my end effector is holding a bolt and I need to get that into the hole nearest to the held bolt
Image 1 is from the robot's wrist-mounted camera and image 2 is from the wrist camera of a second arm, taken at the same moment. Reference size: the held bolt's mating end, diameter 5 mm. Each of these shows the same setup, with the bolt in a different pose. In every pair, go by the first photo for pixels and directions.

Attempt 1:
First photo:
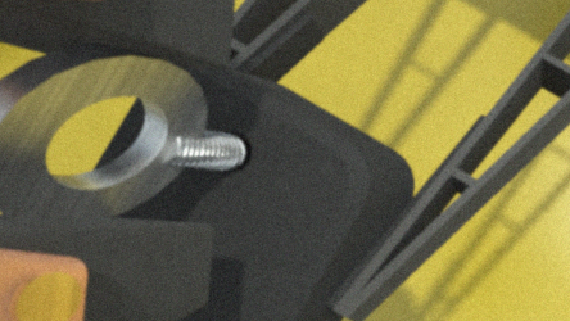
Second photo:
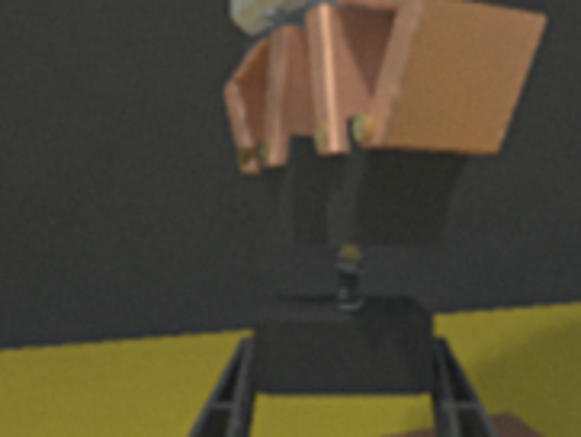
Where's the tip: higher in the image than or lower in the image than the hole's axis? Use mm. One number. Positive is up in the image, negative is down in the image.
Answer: 0
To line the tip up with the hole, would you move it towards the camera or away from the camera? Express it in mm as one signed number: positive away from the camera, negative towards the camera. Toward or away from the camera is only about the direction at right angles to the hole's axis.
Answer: 0
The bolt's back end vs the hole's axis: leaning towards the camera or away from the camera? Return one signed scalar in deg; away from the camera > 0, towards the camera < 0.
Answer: 0.0

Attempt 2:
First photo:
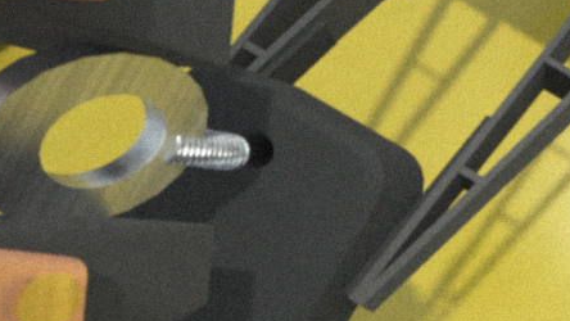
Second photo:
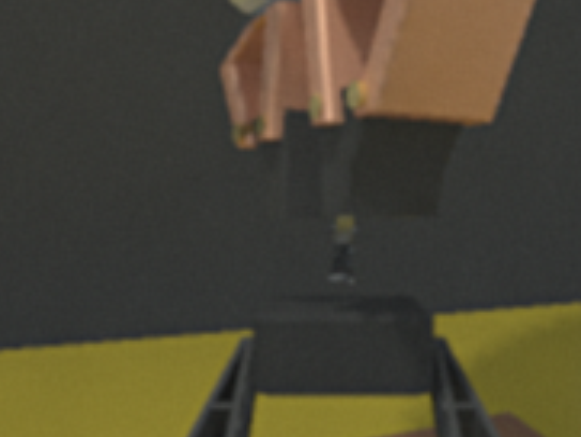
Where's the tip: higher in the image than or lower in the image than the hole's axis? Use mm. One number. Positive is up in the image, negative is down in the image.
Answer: -1
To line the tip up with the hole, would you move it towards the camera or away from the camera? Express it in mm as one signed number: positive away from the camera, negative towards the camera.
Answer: 1
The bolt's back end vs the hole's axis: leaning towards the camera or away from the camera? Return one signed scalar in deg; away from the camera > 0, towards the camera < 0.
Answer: 3.3
